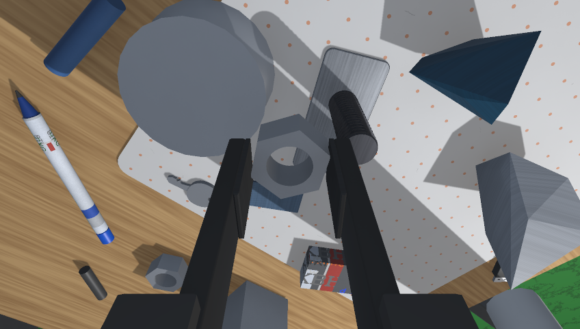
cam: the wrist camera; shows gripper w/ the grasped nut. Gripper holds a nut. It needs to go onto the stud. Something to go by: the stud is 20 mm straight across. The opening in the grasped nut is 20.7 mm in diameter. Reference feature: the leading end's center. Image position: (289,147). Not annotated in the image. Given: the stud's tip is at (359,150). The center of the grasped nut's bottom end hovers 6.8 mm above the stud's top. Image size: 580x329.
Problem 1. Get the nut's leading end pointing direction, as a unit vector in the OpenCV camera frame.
[0.00, -0.54, 0.84]

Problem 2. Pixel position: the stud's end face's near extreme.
(357,134)

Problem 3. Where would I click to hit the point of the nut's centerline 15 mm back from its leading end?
(289,164)

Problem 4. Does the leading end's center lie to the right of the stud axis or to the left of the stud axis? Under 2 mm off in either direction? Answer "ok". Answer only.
Left

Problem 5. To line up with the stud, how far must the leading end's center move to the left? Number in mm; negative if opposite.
-33.7

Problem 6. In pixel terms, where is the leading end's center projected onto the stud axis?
(361,157)

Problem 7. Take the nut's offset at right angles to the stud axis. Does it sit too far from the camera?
No.

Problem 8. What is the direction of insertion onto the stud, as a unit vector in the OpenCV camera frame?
[0.00, -0.56, 0.83]

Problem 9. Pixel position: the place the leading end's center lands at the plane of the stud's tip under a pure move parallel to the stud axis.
(289,140)

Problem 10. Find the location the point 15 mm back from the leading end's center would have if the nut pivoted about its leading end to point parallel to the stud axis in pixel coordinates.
(289,165)

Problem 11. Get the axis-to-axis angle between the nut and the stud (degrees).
1°
